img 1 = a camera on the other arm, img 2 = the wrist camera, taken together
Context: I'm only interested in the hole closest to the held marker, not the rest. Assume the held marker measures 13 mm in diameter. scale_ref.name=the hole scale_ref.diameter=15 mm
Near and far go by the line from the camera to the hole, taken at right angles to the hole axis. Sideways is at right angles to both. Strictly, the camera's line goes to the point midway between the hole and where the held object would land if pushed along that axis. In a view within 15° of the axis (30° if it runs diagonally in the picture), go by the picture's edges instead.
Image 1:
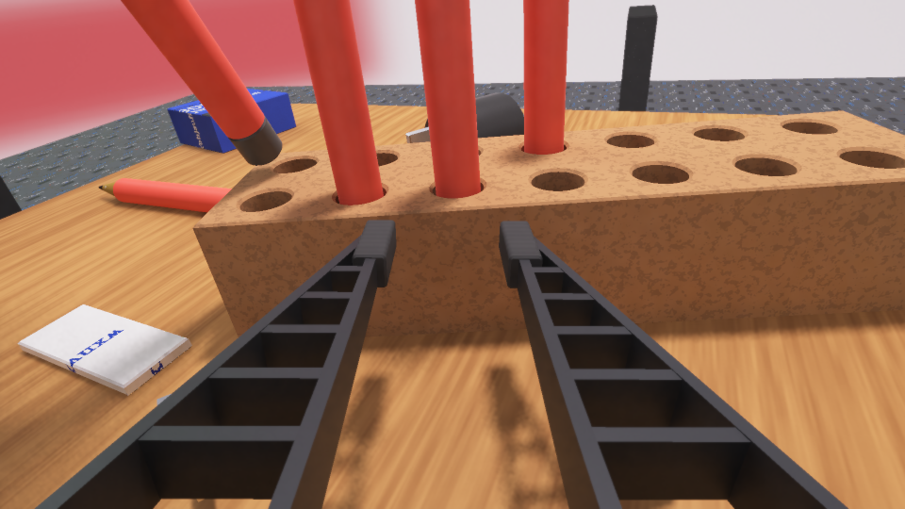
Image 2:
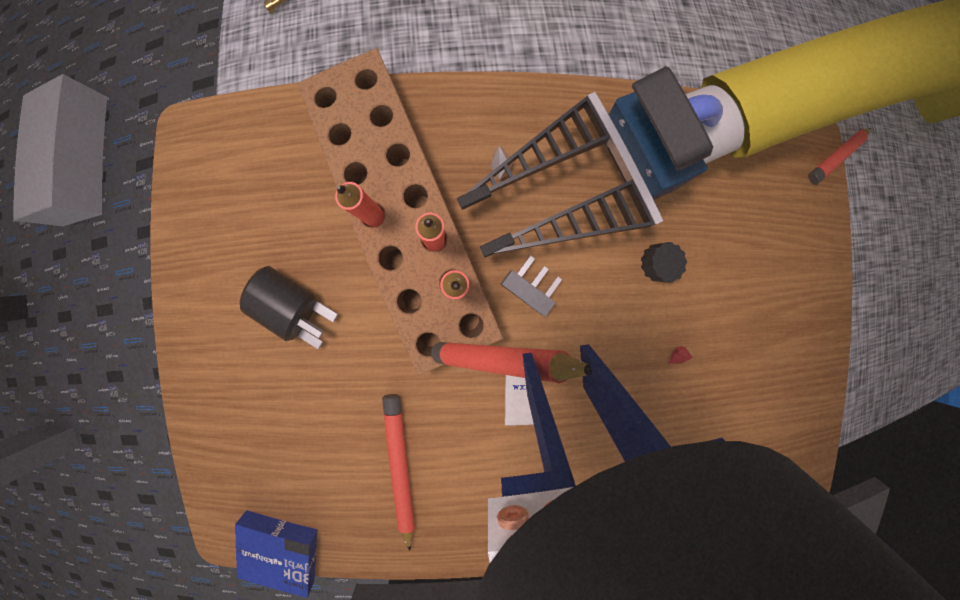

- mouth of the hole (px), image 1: (294, 164)
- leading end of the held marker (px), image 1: (265, 152)
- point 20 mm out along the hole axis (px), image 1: (278, 106)
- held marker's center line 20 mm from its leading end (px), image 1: (231, 105)
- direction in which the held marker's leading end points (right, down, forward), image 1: [0.17, 0.52, 0.84]
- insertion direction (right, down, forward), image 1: [0.08, 0.85, 0.52]
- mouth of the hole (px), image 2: (428, 344)
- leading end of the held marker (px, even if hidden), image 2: (440, 352)
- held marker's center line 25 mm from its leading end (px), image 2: (460, 355)
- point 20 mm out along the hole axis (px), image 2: (426, 349)
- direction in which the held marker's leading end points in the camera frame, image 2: [-0.51, 0.05, 0.86]
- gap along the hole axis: 6.5 mm
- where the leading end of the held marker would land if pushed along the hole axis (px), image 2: (440, 351)
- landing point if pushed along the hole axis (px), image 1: (270, 171)
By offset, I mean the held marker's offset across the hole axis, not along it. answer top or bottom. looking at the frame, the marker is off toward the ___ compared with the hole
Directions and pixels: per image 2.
bottom
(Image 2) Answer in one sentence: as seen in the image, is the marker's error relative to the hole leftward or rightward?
Its error is rightward.
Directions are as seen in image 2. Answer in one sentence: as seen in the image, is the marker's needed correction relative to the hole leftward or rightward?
Its needed correction is leftward.
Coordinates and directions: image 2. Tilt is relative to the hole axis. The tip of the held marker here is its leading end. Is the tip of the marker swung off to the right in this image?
No.
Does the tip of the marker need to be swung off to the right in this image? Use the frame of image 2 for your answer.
Yes.
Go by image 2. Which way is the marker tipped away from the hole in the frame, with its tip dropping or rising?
dropping
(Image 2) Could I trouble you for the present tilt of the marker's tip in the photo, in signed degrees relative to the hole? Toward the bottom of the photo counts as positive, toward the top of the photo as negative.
+5°
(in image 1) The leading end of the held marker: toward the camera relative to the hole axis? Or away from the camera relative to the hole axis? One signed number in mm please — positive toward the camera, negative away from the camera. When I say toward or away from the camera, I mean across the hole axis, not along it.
2.2
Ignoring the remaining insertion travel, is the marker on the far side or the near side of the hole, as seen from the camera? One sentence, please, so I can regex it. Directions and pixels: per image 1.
It is on the near side.
